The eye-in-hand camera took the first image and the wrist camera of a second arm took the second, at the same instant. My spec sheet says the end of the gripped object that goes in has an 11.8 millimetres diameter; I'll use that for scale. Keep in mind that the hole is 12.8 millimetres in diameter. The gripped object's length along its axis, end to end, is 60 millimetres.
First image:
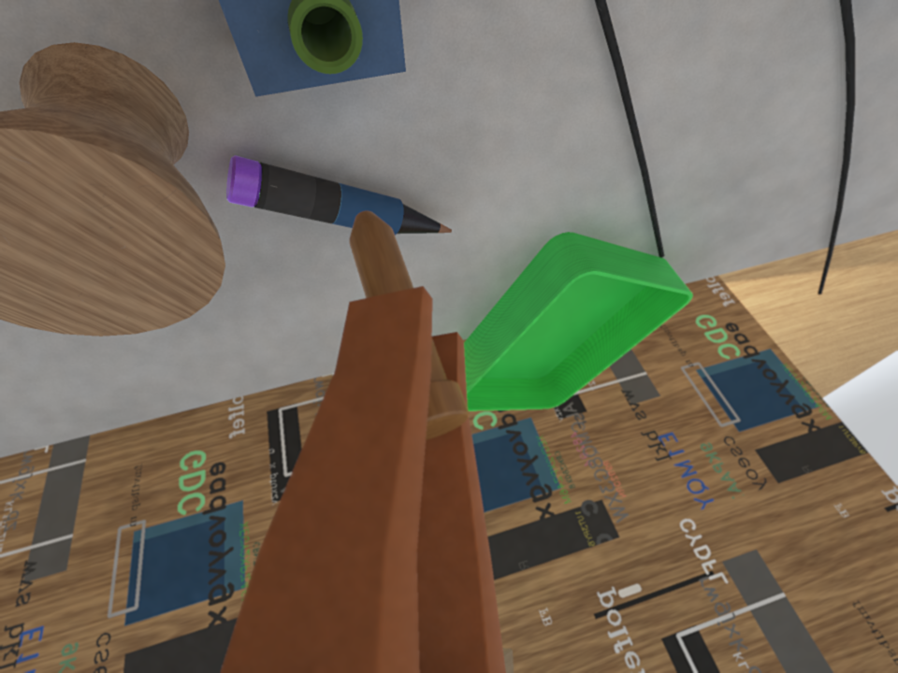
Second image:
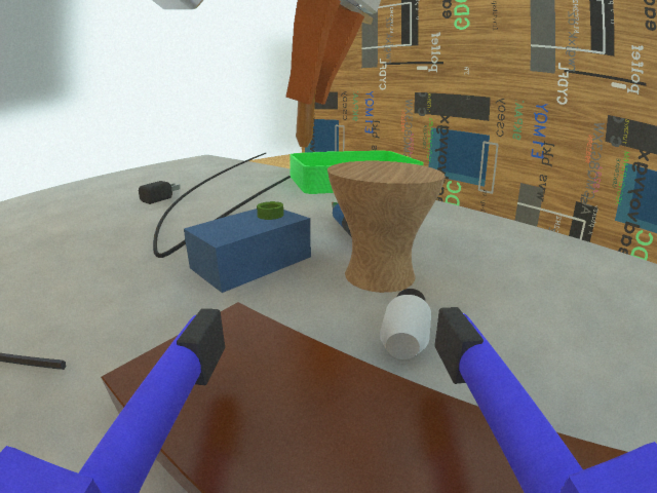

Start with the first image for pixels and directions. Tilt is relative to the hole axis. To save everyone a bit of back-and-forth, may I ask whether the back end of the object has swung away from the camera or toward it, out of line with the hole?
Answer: Away
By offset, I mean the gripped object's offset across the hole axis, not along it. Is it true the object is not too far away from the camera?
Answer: No
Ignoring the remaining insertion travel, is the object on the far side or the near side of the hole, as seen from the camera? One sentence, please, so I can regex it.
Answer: It is on the far side.
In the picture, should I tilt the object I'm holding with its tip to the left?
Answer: No
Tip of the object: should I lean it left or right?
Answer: Right.
